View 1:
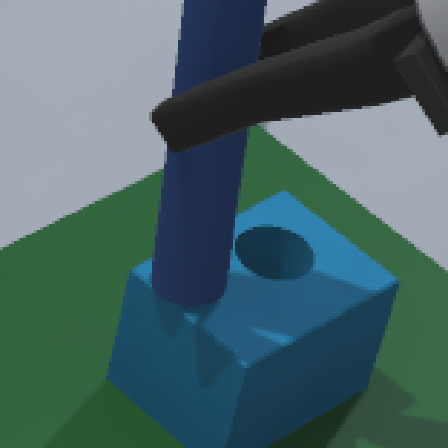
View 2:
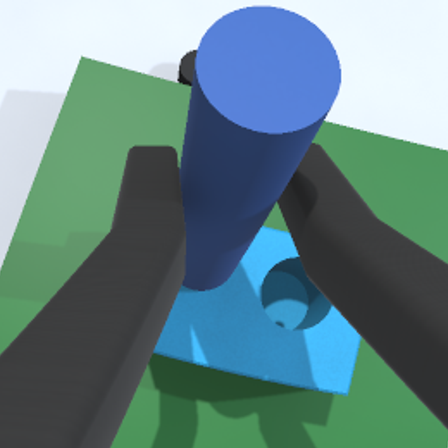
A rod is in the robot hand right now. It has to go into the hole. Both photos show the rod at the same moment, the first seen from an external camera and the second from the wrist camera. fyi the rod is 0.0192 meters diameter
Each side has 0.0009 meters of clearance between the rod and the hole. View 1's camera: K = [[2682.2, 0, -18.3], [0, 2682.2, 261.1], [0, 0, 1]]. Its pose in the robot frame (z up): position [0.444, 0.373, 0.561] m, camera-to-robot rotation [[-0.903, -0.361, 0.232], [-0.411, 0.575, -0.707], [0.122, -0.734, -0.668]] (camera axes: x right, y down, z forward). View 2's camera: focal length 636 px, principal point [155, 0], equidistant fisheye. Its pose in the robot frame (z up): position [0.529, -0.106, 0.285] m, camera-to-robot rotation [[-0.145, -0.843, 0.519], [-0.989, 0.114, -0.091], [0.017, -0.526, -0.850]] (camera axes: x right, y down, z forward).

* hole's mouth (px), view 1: [274, 252]
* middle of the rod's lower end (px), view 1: [188, 282]
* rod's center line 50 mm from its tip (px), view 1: [209, 123]
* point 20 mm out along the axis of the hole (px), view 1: [290, 194]
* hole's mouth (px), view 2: [297, 293]
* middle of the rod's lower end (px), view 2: [201, 257]
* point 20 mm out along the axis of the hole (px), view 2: [316, 285]
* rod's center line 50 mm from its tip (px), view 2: [223, 198]
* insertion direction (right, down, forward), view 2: [-0.02, 0.53, 0.85]
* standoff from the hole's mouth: 1.9 mm
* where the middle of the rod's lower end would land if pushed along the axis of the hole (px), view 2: [200, 258]
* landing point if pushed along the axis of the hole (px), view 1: [187, 287]

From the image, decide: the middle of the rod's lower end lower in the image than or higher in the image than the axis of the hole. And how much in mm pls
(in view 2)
higher, 11.2 mm

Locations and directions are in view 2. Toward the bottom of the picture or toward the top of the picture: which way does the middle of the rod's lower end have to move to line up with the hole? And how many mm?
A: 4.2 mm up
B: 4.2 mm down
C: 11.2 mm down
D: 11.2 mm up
C

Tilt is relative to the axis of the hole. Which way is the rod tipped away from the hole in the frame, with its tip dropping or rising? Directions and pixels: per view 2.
dropping
